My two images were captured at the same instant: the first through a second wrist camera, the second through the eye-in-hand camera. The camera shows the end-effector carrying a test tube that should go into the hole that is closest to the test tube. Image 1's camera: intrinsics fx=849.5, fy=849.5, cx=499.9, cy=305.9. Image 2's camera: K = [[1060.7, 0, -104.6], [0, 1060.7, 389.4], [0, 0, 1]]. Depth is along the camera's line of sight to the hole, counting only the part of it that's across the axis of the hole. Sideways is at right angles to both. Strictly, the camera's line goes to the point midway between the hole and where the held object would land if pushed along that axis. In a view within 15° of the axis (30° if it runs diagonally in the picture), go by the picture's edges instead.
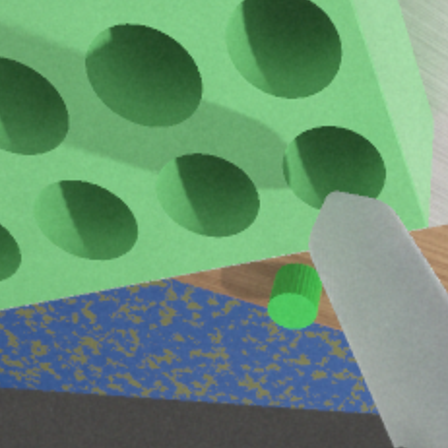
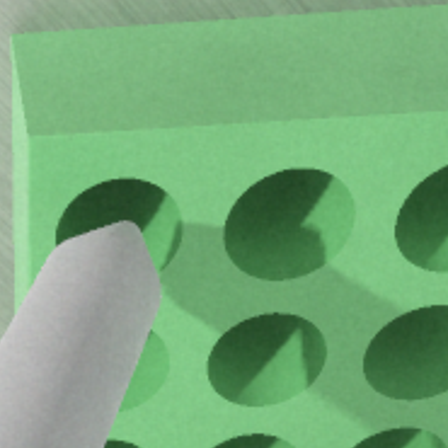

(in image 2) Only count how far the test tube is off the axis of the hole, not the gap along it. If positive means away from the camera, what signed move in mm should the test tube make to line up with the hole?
+4 mm

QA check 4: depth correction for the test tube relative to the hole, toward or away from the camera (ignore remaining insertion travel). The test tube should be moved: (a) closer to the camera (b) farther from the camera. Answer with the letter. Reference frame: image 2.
b

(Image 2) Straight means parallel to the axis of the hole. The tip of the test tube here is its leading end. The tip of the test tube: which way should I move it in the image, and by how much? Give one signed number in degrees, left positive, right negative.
21°

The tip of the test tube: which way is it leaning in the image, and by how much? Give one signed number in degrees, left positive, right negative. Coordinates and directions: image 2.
-21°

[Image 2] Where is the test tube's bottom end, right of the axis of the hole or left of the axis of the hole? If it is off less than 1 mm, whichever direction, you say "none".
Right

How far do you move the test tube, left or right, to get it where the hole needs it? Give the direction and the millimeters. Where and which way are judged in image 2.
2 mm left
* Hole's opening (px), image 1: [334, 171]
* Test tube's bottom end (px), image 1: [335, 201]
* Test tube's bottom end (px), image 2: [126, 233]
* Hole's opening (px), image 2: [118, 235]
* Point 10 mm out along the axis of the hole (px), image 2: [125, 259]
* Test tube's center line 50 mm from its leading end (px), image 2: [59, 373]
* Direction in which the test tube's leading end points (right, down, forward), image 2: [0.39, -0.60, 0.70]
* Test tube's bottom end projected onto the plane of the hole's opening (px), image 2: [121, 216]
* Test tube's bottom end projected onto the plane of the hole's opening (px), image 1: [338, 185]
